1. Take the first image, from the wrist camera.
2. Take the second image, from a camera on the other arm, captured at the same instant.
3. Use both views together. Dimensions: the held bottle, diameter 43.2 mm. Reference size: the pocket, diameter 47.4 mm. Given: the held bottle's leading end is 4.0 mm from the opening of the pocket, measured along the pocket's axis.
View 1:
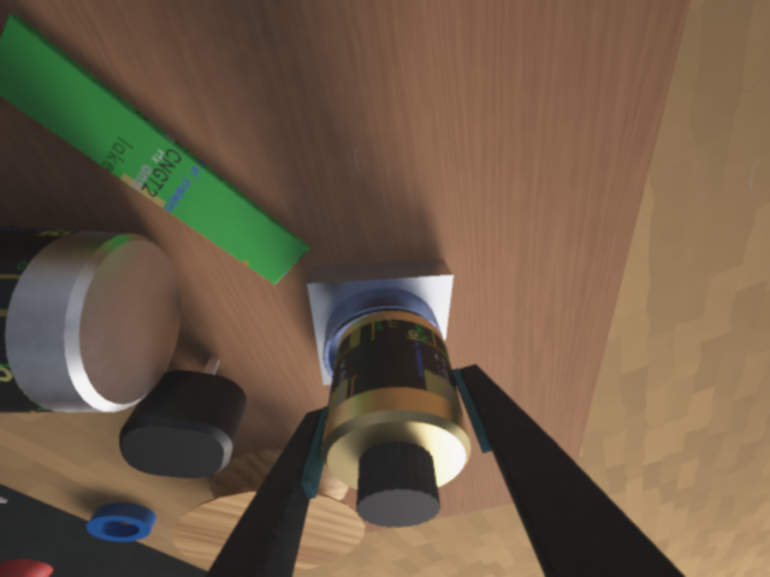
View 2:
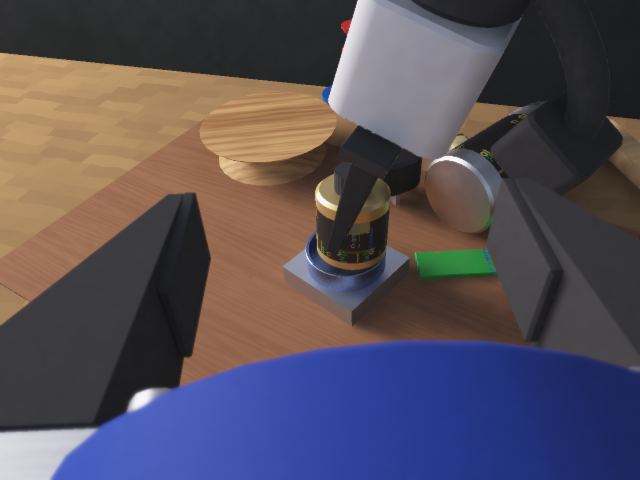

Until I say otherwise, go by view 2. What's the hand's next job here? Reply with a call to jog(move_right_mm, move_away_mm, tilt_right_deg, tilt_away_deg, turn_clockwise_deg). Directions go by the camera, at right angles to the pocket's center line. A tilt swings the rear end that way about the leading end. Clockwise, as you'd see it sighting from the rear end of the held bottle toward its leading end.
jog(-3.8, 6.2, -2, -4, 0)
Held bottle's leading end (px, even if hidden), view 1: (391, 350)
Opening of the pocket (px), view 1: (385, 356)
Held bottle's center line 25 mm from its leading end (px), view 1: (393, 404)
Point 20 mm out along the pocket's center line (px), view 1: (390, 395)
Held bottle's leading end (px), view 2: (351, 249)
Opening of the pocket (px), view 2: (345, 247)
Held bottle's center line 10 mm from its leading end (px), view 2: (351, 236)
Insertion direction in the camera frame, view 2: [0.06, 0.74, 0.68]
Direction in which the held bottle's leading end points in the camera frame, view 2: [0.02, 0.79, 0.62]
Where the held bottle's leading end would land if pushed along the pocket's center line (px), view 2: (351, 253)
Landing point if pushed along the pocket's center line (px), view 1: (390, 343)
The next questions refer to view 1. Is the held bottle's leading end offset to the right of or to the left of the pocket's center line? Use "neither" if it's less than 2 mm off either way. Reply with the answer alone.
Right
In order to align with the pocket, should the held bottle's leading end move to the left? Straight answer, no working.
Yes
